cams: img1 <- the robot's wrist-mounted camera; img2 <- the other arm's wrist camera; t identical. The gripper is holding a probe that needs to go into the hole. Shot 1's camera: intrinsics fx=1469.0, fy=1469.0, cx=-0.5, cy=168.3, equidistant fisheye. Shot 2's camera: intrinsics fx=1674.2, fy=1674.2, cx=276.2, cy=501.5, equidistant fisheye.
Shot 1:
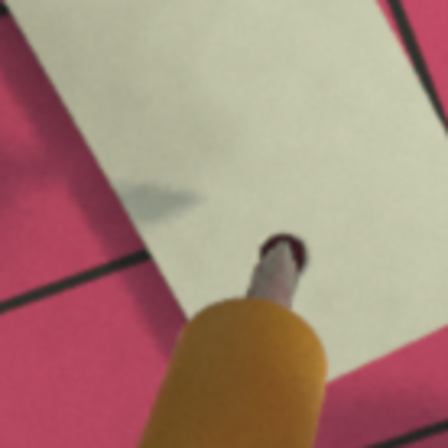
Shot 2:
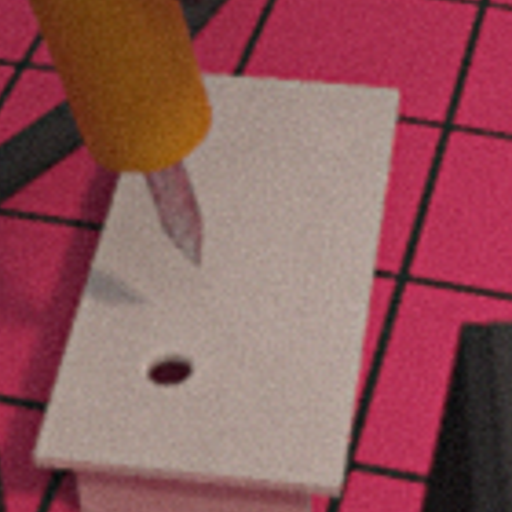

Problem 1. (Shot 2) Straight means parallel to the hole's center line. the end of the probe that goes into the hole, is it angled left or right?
right
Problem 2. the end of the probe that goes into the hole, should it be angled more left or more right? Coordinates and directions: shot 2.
left
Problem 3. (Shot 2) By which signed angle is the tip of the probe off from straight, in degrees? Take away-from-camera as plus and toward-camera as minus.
+4.7°
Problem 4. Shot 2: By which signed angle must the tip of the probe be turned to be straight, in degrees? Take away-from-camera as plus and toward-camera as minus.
-4.7°
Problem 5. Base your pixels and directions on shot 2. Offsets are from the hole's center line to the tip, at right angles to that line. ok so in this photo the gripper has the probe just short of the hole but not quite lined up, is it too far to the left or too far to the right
too far to the right
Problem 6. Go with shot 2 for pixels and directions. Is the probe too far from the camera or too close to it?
Too far from the camera, by 3.3 mm.
